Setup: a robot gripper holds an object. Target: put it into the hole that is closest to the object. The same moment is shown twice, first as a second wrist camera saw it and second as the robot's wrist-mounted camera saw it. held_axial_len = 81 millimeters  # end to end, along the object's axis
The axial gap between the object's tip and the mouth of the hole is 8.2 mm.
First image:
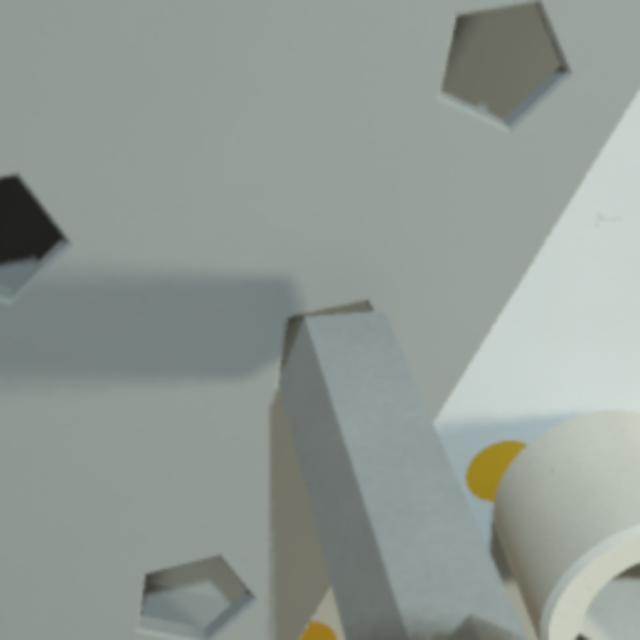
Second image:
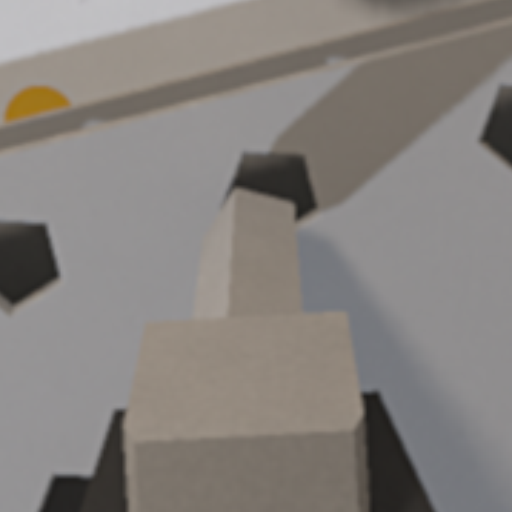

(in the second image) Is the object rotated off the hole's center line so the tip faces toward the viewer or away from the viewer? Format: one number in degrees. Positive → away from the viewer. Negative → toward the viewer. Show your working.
Tip at [253, 235]
50 mm back along its center line: [252, 386]
If it were straight, that would be at [269, 392]
The difference has a component of 8.1 px toward the viewer
At about 8.81 px/mm, that's 8.1 / 8.81 = 0.9 mm
Its back end leans asin(0.9 / 50) = 1° that way, so its tip points away from the viewer
So: 1
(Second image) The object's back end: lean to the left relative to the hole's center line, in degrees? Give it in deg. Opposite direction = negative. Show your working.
Tip at [253, 235]
50 mm back along its center line: [252, 386]
If it were straight, that would be at [269, 392]
The difference has a component of 16.2 px to the left
At about 8.93 px/mm, that's 16.2 / 8.93 = 1.8 mm
Its back end leans asin(1.8 / 50) = 2° that way, so its tip points to the right
So: 2
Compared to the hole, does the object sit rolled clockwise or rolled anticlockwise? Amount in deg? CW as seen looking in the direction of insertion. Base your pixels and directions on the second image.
Clockwise, 11°
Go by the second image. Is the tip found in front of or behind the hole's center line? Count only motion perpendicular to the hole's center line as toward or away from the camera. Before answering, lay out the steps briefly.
The second image: tip at [253, 235], hole at [272, 196]
The first image: tip at [342, 360], hole at [335, 354]
Let g be the gap along the axis, d the offset away from the second image's camera, and s the offset to the right in the second image
s ≈ -3.5 mm
In the second image it looks 5.2 mm out along the axis: 0.31 g + 0.95 d + 0.02 s = 5.2
In the first image it looks 0.9 mm out along the axis: 0.56 g - 0.6 d + 0.57 s = 0.9
Solving: g = 8.2 mm, d = 2.9 mm
So: Behind
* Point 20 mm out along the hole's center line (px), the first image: [362, 454]
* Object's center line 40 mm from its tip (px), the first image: [428, 602]
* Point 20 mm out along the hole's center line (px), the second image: [279, 241]
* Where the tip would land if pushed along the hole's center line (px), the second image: [252, 217]
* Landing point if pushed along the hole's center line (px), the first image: [332, 323]
